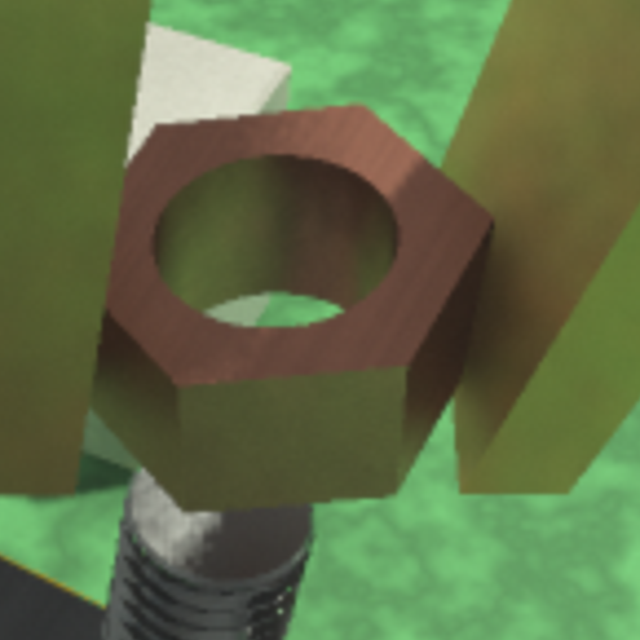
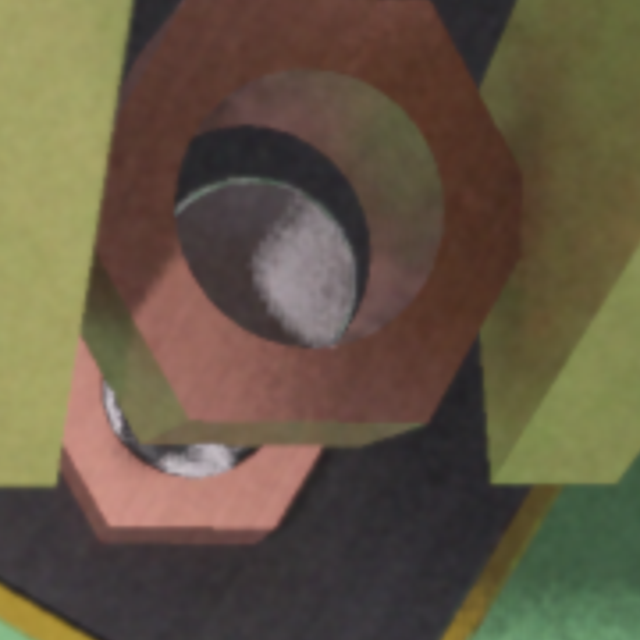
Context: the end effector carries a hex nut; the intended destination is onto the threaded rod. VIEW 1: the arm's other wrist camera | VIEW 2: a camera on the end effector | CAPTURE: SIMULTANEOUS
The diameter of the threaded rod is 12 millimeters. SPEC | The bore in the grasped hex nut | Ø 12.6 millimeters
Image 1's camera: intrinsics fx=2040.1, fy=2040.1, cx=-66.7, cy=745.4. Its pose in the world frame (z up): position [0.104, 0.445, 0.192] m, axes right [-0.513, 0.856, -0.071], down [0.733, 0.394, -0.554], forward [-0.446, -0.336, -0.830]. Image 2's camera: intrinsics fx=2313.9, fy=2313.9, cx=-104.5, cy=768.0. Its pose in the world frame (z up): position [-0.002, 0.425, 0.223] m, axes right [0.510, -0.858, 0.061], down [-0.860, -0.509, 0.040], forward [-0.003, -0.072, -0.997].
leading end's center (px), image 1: (273, 375)
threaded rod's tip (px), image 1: (221, 506)
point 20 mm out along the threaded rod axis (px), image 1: (276, 269)
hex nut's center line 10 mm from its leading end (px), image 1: (274, 241)
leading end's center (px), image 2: (248, 252)
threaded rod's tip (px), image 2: (250, 281)
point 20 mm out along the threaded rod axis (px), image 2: (304, 183)
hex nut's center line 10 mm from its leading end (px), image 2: (308, 209)
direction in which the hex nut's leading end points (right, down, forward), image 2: [-0.12, -0.03, 0.99]
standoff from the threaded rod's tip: 10.7 mm
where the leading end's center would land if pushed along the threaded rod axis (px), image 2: (224, 299)
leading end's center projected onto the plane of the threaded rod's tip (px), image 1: (244, 494)
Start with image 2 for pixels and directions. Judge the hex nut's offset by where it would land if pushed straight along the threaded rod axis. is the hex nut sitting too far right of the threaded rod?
no
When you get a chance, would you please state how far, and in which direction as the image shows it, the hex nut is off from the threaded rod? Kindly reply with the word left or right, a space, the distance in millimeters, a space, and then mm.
left 1.4 mm
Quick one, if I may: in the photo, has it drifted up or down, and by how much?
Down, 0.9 mm
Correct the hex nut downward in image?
No
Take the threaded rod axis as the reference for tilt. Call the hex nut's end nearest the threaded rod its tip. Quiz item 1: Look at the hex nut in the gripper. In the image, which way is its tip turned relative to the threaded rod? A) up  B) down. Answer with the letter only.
A
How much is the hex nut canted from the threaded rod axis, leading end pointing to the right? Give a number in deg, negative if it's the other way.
-8.6
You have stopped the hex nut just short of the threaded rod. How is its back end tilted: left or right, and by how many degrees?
Right, 8.6°
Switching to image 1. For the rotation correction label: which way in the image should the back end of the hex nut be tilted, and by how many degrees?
Right, 8.9°
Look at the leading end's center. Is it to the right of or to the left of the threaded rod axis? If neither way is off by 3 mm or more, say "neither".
neither
